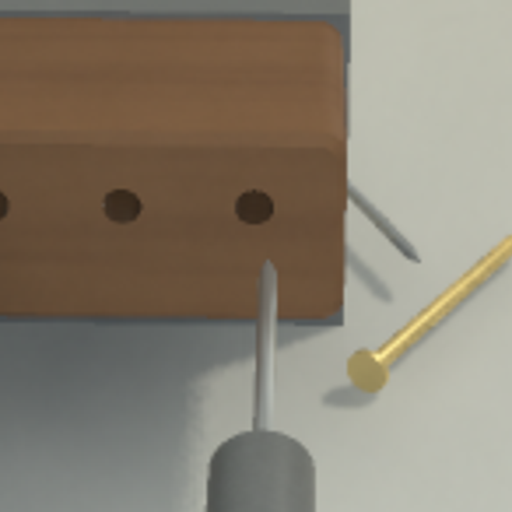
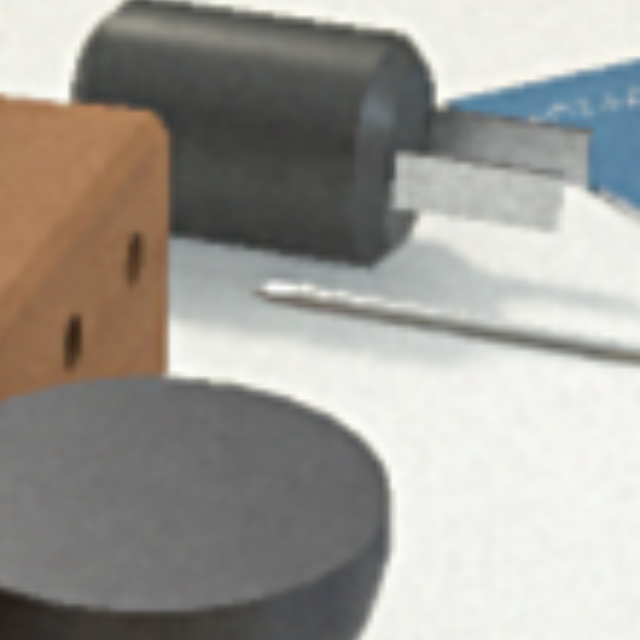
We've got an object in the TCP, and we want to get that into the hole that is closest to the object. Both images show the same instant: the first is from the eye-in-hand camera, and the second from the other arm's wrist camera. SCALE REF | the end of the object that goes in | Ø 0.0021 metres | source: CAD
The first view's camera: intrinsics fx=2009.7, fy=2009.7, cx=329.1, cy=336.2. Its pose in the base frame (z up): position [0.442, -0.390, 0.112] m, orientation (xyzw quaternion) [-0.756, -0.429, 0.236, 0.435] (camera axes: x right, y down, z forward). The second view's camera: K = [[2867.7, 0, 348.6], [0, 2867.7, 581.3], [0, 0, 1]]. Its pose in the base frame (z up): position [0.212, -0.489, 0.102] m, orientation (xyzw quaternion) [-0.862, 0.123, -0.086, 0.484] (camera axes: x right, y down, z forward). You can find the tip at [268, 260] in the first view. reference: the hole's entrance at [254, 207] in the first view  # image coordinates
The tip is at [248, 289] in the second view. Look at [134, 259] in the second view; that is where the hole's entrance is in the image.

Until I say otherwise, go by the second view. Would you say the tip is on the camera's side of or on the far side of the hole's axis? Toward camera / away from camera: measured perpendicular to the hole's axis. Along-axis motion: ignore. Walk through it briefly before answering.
The second view: tip at [248, 289], hole at [134, 259]
The first view: tip at [268, 260], hole at [254, 207]
Let g be the gap along the axis, d the offset away from the second view's camera, and s the offset downward in the second view
s ≈ 1.1 mm
In the second view it looks 9.3 mm out along the axis: 0.96 g + 0.27 d = 9.3
In the first view it looks 1.9 mm across the axis (right is positive): 0.92 d - 0.4 s = 1.9
Solving: g = 9.0 mm, d = 2.5 mm
Final answer: Far side
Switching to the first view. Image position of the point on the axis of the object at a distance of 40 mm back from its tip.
[261, 472]
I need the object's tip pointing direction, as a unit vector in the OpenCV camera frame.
[-0.01, -0.55, 0.84]
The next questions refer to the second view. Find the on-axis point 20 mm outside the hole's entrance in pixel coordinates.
[380, 292]
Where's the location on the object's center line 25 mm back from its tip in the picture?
[558, 342]
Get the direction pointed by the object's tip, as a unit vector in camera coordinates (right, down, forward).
[-0.97, -0.18, 0.17]
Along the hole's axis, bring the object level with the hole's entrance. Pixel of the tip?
[141, 275]
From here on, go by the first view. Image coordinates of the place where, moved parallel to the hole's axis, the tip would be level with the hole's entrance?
[269, 224]
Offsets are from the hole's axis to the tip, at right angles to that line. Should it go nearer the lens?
Yes
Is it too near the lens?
No
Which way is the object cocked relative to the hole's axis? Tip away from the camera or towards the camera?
Towards
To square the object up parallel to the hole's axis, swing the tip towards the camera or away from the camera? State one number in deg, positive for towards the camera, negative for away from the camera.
-2
